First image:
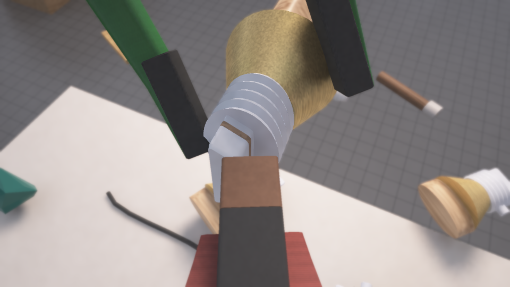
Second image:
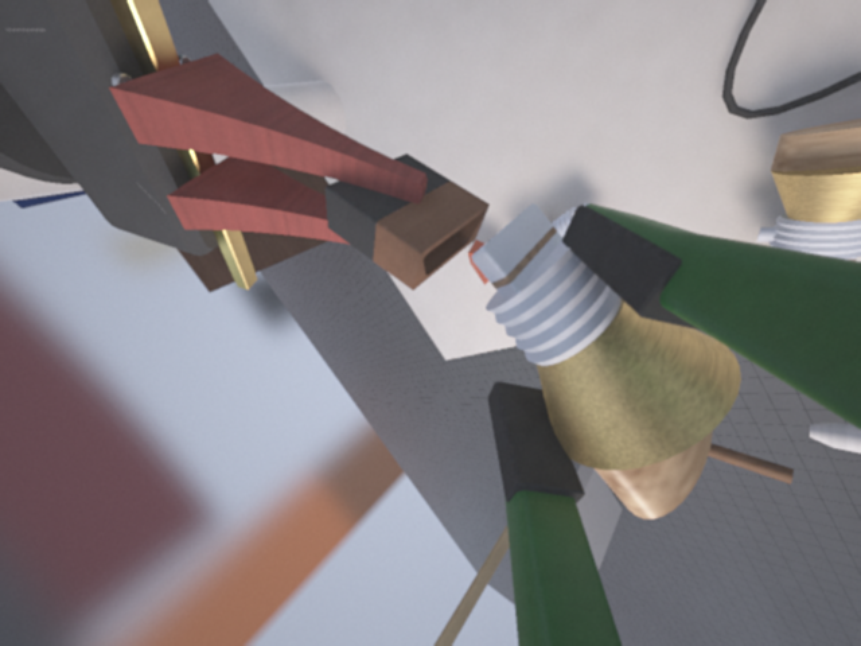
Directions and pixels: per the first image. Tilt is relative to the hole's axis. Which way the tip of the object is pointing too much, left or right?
It points too much to the left.

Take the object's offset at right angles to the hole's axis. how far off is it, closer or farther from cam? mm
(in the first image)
farther, 6.8 mm

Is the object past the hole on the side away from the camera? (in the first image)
Yes

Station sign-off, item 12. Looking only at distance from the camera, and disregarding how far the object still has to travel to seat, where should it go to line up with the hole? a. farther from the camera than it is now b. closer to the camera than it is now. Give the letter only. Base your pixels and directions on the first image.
b

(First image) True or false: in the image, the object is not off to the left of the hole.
False

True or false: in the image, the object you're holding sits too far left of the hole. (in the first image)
True
